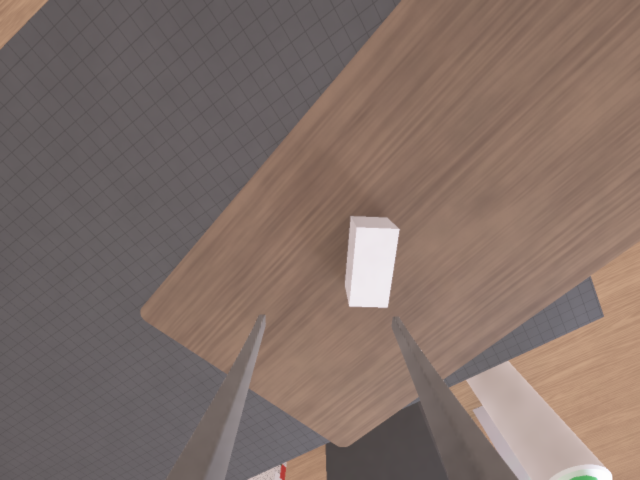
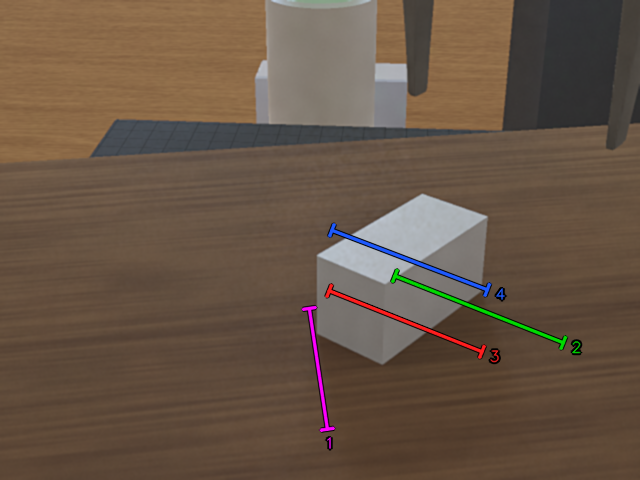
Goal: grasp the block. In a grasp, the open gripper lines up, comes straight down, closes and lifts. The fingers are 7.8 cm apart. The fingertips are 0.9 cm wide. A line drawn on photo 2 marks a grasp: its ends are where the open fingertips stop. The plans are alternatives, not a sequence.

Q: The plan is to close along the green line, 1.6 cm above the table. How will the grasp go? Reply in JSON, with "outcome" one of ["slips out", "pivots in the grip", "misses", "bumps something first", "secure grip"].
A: {"outcome": "bumps something first"}

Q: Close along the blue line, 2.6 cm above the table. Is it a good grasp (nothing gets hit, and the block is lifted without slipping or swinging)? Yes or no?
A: Yes
